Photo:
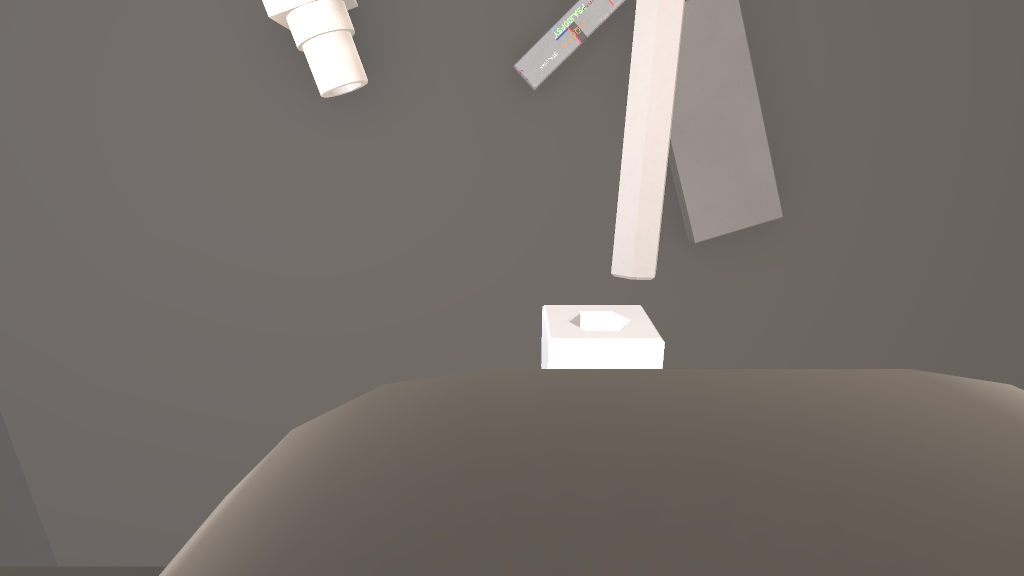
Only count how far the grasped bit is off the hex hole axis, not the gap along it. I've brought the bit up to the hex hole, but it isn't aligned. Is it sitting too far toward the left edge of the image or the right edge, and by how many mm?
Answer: The right edge, 4.6 mm
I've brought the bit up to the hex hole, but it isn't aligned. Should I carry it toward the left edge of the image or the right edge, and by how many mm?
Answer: The left edge, 4.6 mm
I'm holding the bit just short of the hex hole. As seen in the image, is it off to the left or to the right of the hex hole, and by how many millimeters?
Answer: To the right, 4.6 mm
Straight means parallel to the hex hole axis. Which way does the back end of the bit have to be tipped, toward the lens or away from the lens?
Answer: Toward the lens
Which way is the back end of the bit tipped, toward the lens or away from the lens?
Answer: Away from the lens
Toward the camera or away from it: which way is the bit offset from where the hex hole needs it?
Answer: Away
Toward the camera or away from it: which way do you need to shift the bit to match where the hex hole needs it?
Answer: Toward
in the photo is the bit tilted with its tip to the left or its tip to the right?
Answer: left
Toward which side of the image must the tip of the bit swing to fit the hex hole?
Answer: Right
